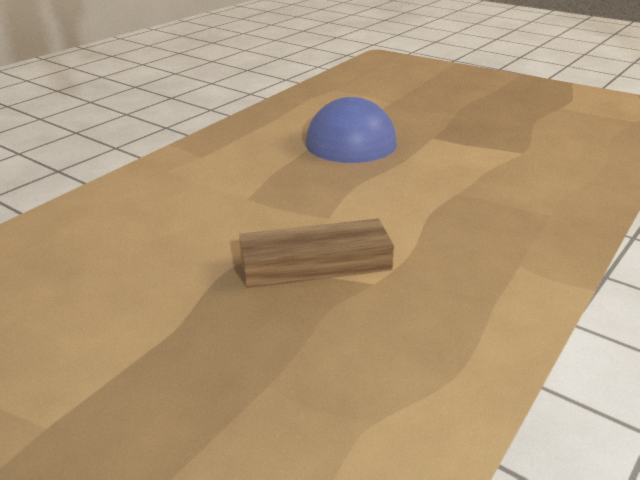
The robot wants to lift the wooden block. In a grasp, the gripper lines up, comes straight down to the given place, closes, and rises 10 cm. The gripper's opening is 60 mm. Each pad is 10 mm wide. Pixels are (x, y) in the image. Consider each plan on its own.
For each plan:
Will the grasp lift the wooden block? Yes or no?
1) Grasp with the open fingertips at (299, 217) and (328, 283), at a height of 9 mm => Yes
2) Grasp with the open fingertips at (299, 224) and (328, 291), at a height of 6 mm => Yes
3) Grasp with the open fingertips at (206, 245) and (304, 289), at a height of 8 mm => No
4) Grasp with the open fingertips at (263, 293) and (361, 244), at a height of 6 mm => No
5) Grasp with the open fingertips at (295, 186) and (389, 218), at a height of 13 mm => No
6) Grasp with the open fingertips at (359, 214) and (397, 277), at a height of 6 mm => Yes
